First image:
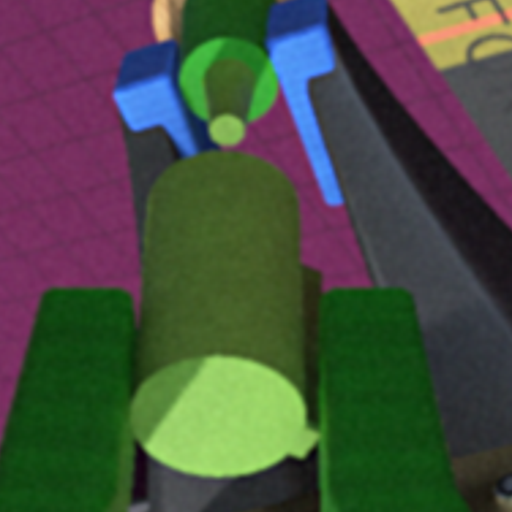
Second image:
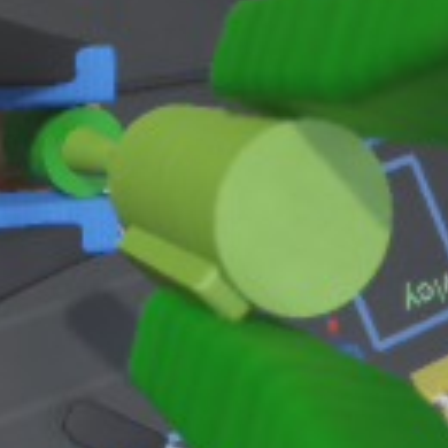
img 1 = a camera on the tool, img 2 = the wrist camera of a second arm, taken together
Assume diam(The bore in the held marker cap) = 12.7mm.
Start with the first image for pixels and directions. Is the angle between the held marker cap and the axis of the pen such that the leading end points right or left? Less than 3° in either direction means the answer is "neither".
neither

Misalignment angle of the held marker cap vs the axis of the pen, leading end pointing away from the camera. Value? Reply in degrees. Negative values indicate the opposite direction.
-7

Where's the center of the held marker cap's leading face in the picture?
(223, 209)

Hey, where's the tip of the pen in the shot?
(227, 130)

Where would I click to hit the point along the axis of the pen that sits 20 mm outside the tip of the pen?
(223, 233)

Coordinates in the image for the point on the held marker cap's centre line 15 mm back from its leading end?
(221, 311)

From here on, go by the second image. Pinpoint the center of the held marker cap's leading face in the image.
(178, 180)

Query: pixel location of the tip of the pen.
(119, 162)

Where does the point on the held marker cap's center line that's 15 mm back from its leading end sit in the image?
(236, 198)

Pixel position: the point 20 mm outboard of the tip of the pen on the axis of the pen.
(200, 187)

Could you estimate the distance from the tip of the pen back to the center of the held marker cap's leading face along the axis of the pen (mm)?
15.5 mm

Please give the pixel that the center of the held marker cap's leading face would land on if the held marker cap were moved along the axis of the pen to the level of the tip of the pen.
(118, 161)

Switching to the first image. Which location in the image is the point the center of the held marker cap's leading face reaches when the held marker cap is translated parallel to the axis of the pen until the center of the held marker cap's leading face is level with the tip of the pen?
(227, 131)
